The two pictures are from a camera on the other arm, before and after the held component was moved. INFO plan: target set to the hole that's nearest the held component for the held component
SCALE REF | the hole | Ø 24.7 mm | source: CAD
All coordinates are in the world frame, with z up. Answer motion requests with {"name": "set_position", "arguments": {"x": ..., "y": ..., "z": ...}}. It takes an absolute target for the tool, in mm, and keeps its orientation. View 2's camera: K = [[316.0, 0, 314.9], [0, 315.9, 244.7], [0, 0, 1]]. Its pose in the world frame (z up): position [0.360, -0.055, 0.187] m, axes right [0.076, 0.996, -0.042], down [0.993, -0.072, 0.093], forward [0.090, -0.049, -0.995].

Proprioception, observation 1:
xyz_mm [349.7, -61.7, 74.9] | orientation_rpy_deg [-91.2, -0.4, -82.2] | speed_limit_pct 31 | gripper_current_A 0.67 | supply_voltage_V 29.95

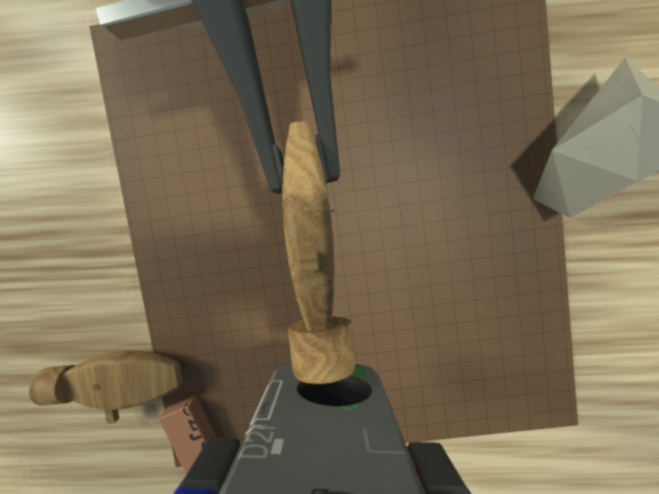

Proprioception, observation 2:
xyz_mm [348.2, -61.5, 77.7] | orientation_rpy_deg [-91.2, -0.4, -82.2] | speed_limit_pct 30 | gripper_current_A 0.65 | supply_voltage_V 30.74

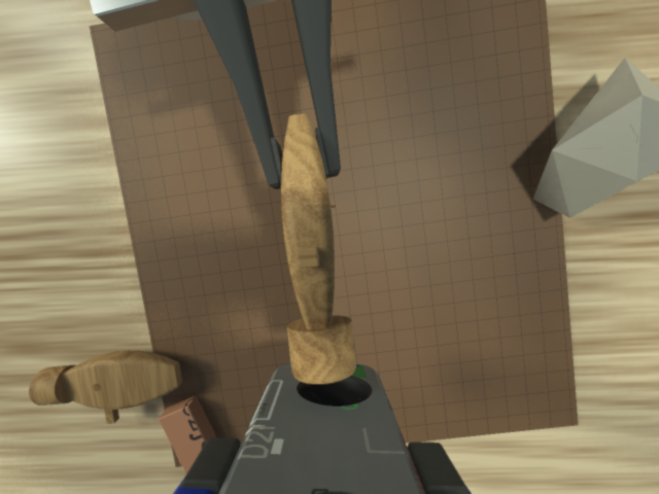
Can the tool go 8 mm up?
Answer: {"name": "set_position", "arguments": {"x": 348.2, "y": -61.5, "z": 85.7}}
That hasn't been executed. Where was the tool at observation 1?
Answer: [349.7, -61.7, 74.9]
